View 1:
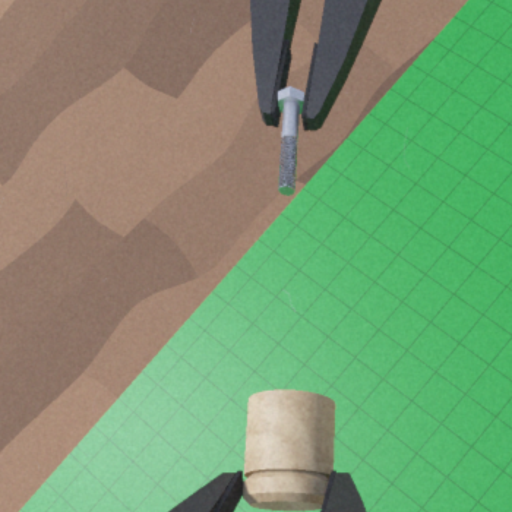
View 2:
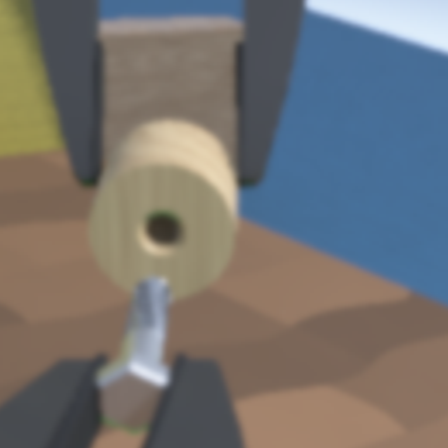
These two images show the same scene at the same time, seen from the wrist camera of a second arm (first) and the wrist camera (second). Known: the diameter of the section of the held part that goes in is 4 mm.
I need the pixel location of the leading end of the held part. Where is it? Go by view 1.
(286, 191)
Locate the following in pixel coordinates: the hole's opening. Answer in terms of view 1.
(292, 402)
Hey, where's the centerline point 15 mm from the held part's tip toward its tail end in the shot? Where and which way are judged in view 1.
(289, 136)
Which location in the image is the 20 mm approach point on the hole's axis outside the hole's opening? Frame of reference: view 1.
(295, 322)
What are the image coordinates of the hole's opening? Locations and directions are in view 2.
(162, 232)
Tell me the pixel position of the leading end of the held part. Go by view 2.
(152, 294)
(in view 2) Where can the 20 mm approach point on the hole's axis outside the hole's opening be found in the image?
(154, 283)
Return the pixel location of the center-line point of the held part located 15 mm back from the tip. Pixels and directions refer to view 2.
(141, 350)
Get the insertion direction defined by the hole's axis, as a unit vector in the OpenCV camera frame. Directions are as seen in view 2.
[-0.12, -0.35, 0.93]
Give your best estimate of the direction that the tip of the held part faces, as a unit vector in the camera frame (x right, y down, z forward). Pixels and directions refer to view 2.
[-0.11, -0.35, 0.93]
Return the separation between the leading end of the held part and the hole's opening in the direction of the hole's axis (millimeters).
49
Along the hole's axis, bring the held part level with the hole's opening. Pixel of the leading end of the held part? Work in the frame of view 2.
(173, 165)
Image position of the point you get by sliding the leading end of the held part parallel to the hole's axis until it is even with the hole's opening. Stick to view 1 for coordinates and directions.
(276, 390)
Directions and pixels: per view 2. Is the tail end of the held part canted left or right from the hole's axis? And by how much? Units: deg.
0°
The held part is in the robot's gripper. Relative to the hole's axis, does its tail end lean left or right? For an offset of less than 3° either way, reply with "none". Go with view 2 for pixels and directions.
none
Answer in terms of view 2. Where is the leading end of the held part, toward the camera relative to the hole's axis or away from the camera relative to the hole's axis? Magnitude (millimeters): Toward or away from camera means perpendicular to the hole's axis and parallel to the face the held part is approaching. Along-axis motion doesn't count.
10 mm toward
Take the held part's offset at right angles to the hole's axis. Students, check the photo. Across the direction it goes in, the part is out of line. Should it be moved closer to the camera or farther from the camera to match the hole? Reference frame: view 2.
Farther
